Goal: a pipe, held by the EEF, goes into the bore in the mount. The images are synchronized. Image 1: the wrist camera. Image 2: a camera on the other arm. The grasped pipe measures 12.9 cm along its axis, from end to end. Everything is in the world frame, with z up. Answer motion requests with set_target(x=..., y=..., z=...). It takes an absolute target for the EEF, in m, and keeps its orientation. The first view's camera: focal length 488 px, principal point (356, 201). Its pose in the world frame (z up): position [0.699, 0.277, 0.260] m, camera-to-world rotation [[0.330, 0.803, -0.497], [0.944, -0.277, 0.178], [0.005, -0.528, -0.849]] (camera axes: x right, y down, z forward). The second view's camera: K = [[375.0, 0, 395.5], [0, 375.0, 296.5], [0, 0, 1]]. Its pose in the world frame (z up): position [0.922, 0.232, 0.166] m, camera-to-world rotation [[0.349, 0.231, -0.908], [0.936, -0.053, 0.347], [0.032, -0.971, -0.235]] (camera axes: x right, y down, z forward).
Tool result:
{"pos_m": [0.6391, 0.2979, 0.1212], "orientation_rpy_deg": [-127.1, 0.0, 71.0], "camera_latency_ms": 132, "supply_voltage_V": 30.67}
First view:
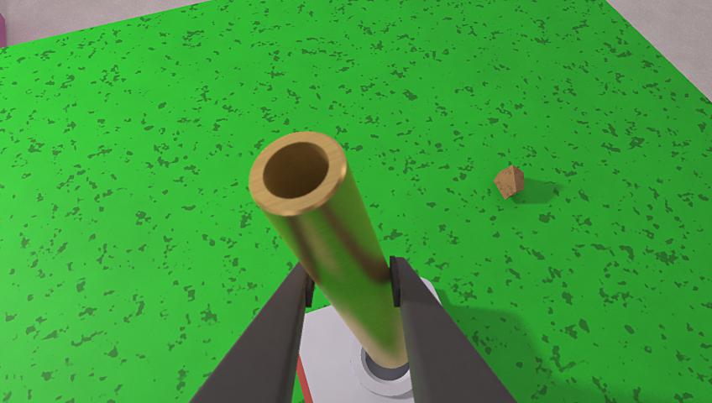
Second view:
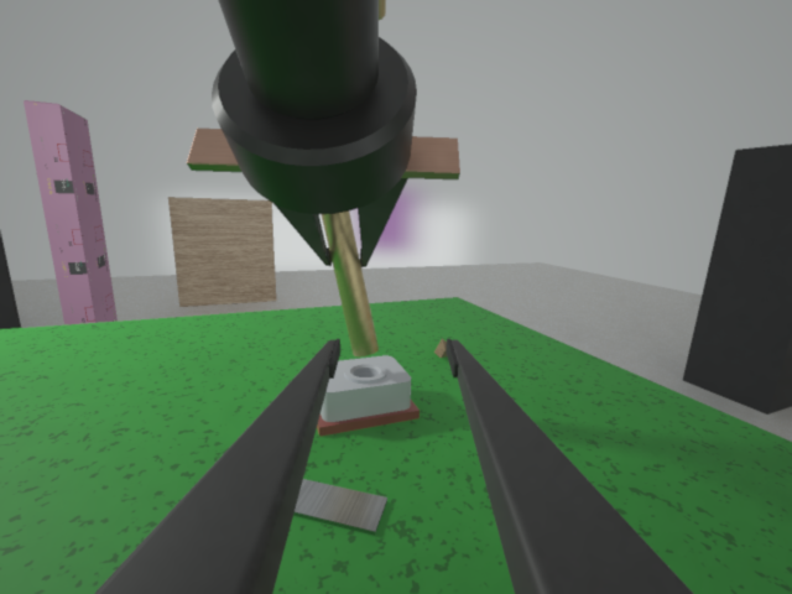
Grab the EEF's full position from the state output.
[0.6391, 0.2979, 0.1212]
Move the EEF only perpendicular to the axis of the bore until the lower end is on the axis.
set_target(x=0.6400, y=0.2976, z=0.1212)
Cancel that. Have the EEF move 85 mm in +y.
set_target(x=0.6391, y=0.3829, z=0.1212)
